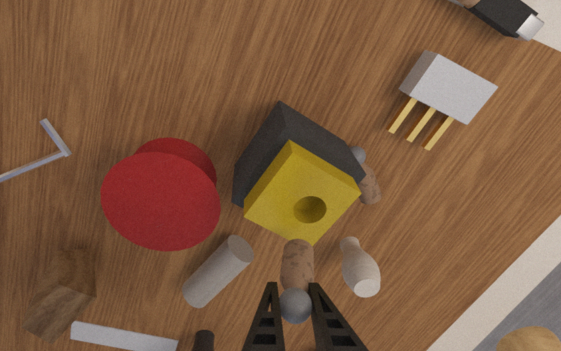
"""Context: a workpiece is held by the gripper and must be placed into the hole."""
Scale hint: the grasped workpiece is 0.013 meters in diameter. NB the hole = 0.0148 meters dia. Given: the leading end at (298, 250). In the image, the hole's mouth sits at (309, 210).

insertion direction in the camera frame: [0.01, -0.45, 0.89]
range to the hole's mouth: 14.8 cm
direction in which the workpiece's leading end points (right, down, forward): [0.18, -0.34, 0.92]
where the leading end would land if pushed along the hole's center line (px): (295, 234)
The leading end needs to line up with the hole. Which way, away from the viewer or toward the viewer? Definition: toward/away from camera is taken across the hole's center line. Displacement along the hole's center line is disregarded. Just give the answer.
toward
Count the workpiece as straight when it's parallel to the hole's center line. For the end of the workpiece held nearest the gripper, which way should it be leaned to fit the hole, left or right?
right
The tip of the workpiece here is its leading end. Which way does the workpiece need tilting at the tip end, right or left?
Left
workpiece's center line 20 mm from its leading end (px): (296, 282)
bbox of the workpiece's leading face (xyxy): [284, 239, 312, 262]
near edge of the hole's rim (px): (306, 196)
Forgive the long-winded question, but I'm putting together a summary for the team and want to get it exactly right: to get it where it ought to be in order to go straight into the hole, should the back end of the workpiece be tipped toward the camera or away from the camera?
Away
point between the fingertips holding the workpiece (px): (292, 287)
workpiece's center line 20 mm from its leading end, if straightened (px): (305, 288)
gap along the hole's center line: 10.8 mm
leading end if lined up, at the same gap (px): (314, 225)
